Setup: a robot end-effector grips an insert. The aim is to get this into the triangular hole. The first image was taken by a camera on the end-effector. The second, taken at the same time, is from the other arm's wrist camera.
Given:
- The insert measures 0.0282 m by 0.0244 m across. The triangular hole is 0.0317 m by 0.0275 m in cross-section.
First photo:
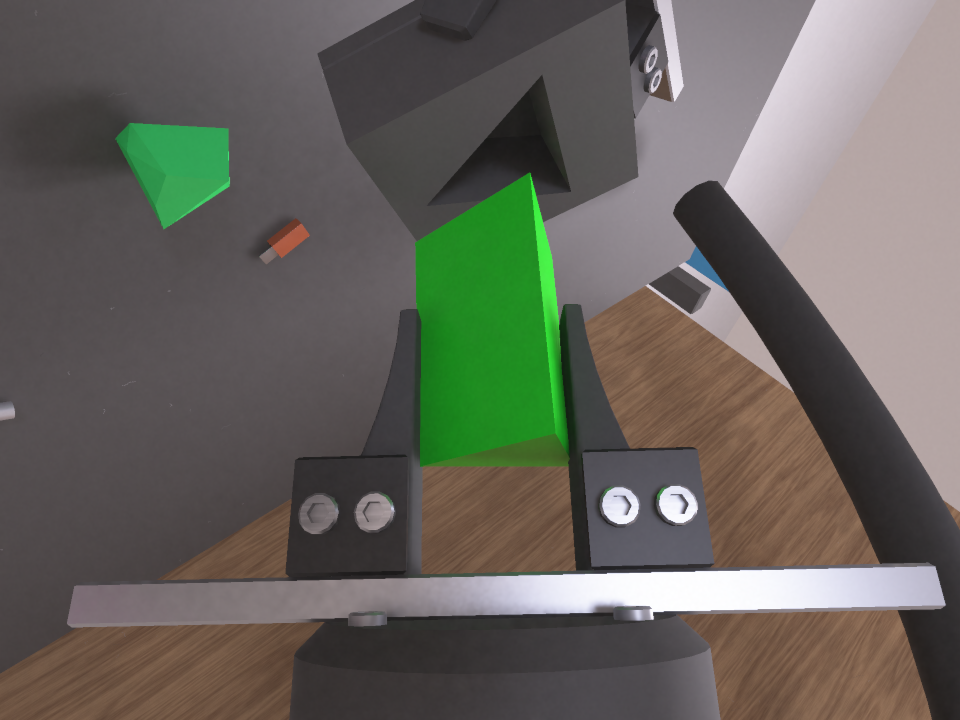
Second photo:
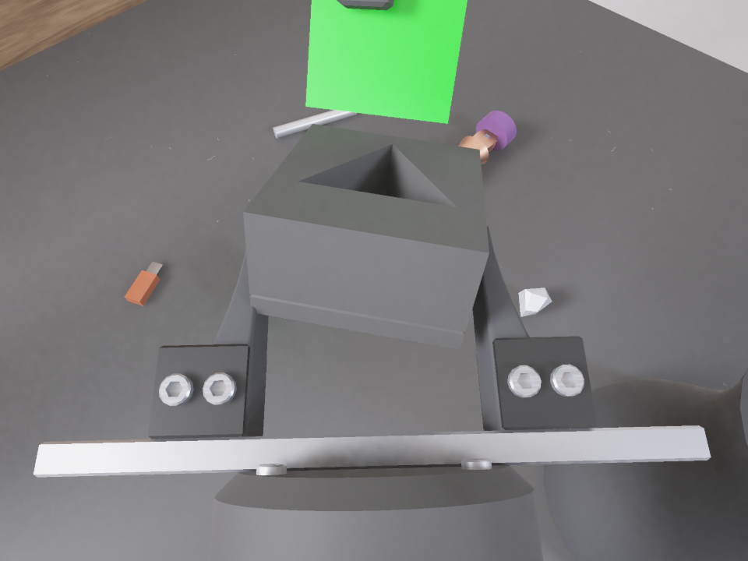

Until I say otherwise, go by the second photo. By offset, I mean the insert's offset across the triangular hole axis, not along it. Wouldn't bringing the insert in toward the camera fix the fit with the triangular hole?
Yes

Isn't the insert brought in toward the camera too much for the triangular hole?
No

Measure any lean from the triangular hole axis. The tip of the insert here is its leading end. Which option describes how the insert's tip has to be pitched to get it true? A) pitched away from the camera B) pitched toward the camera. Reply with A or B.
A

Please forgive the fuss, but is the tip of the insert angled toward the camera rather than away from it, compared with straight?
Yes

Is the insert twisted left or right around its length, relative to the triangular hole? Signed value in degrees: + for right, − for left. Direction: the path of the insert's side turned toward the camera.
-2.6

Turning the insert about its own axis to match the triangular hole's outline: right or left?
Right
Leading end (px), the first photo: (498, 227)
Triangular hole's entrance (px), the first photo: (513, 163)
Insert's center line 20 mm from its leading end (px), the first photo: (505, 326)
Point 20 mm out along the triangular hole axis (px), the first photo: (553, 244)
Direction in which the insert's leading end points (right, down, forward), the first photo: [-0.05, -0.94, 0.35]
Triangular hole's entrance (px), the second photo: (382, 175)
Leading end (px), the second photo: (381, 114)
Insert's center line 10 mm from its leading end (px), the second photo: (387, 63)
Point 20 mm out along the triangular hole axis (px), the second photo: (394, 75)
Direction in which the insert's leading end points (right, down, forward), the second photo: [-0.11, 0.93, 0.35]
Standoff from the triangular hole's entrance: 10.0 mm
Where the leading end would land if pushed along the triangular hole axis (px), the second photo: (376, 159)
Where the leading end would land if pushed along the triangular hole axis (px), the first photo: (481, 188)

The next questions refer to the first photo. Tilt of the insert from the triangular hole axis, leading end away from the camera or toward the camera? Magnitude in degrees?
1.3° toward

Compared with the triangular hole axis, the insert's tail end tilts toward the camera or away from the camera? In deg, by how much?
1.3° away
